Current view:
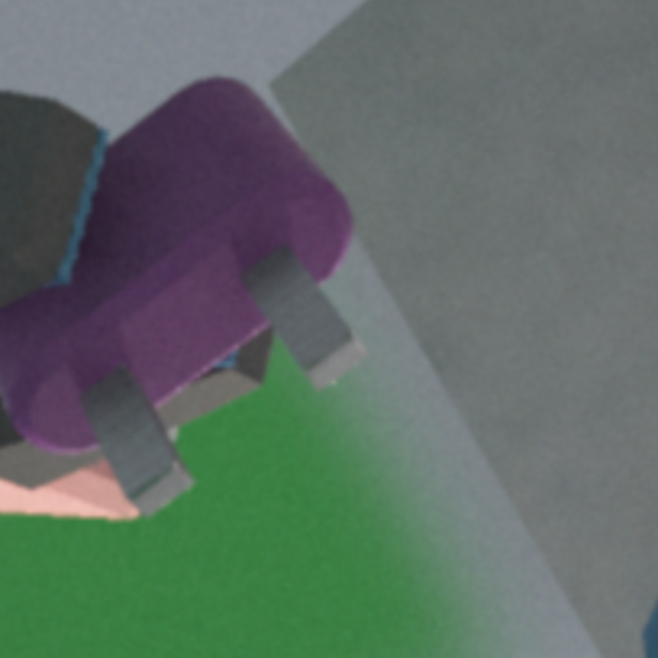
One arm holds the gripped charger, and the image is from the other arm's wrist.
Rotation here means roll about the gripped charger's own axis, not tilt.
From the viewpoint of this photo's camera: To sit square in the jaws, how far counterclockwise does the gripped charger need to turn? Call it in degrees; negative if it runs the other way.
19
